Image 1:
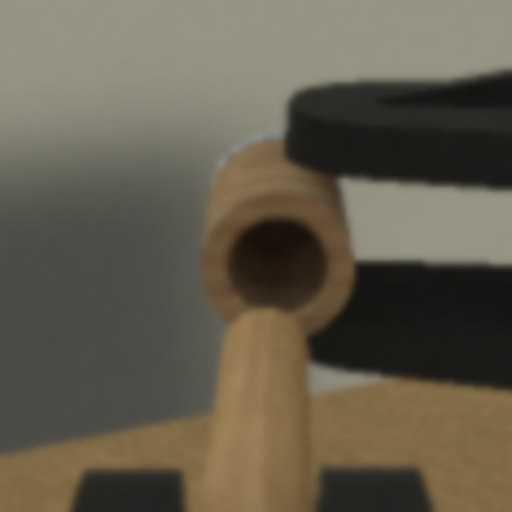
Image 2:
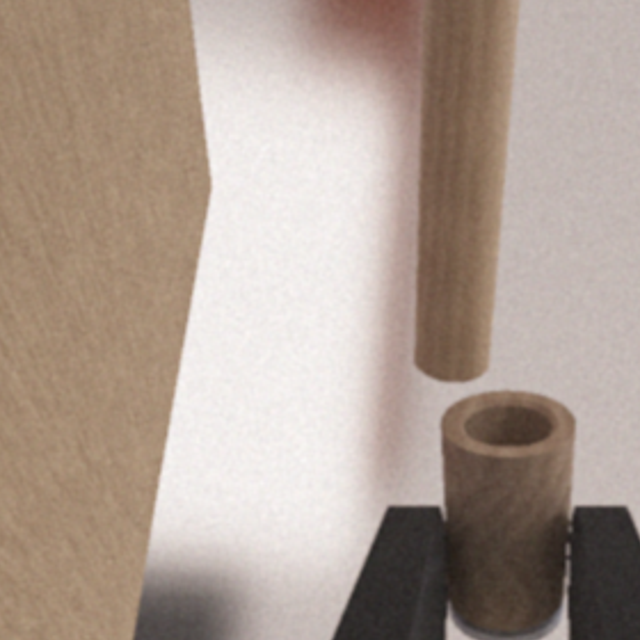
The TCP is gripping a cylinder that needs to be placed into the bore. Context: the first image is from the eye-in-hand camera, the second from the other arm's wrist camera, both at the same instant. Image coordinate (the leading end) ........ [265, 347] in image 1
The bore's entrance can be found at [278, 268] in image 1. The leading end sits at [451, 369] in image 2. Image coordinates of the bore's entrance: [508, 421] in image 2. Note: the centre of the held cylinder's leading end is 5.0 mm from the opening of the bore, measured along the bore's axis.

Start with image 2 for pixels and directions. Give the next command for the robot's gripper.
Swing the cylinder's rear end 5° left, pivoting on its leading end. Move the cylinder 5.4 mm right and 1.2 mm toward the camera. Then slide it straight in.
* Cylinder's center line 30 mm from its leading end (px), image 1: [259, 459]
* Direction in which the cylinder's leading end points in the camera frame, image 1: [0.03, -0.36, 0.93]
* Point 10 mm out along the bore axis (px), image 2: [509, 323]
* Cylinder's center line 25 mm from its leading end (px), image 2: [468, 68]
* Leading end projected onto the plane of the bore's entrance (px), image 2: [453, 416]
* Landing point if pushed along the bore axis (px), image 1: [265, 328]
